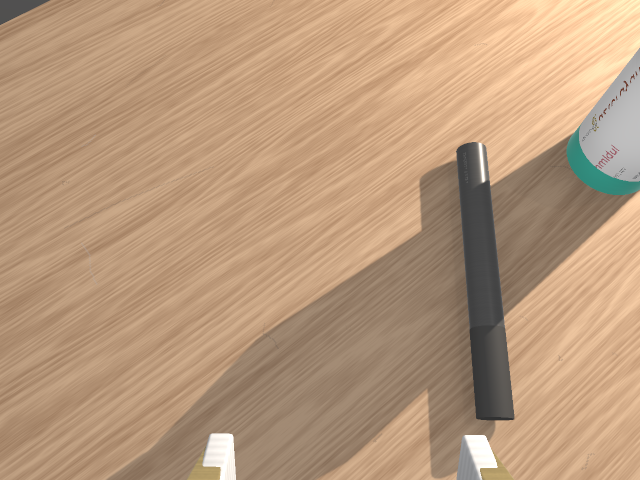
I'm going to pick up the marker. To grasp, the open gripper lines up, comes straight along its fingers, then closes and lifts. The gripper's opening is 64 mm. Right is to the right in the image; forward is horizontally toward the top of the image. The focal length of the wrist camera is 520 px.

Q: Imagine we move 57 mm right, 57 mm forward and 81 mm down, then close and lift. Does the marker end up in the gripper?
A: Yes.

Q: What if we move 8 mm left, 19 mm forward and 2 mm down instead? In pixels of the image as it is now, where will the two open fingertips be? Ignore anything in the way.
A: [212, 389] and [422, 391]

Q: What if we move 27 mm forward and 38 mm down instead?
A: [255, 381] and [425, 382]

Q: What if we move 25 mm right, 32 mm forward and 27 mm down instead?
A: [320, 362] and [499, 363]

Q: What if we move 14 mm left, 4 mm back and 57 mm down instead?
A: [219, 472] and [386, 472]

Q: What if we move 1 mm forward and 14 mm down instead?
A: [241, 452] and [446, 454]

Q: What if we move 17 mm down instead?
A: [242, 458] and [444, 459]
